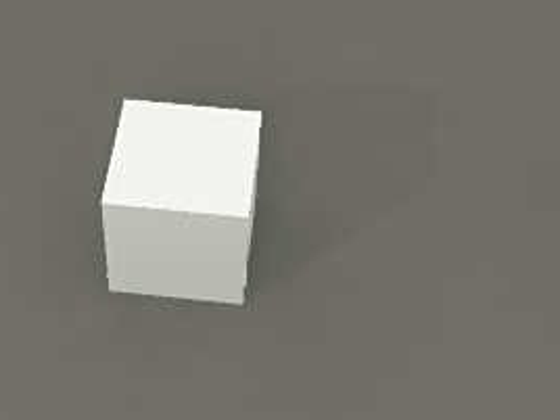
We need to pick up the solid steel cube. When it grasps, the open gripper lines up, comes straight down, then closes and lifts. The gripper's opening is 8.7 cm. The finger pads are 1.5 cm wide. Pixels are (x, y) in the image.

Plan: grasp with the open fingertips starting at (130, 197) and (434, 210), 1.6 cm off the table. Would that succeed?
No
